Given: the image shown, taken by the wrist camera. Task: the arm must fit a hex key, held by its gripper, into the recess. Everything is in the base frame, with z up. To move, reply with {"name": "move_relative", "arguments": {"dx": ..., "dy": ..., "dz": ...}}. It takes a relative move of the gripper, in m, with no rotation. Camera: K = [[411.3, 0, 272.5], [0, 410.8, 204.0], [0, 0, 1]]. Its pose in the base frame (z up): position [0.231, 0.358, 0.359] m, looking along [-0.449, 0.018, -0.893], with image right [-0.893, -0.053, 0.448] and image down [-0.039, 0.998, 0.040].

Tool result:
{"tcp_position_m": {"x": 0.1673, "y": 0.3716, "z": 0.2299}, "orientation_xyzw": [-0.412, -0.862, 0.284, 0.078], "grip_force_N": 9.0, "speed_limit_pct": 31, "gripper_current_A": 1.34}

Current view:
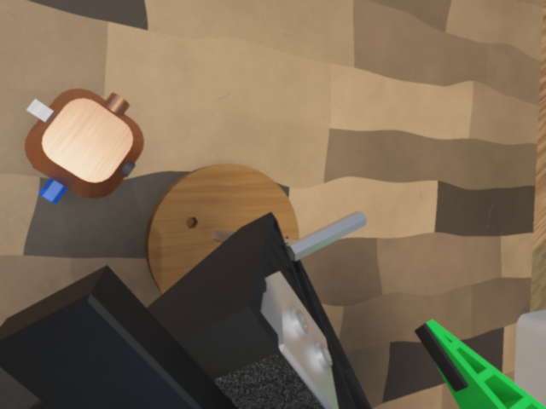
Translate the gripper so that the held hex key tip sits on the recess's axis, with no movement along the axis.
{"name": "move_relative", "arguments": {"dx": 0.0085, "dy": -0.0048, "dz": 0.0000}}
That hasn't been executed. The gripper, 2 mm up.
{"name": "move_relative", "arguments": {"dx": 0.0000, "dy": 0.0000, "dz": 0.0020}}
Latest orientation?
[-0.412, -0.862, 0.284, 0.078]
